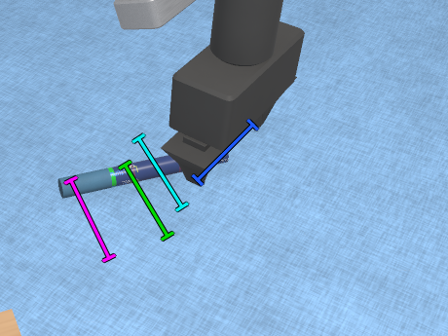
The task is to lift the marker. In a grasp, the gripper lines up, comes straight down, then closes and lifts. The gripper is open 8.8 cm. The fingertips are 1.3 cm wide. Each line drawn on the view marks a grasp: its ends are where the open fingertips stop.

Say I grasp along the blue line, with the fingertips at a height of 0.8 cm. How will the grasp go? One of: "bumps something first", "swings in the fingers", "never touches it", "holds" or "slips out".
slips out
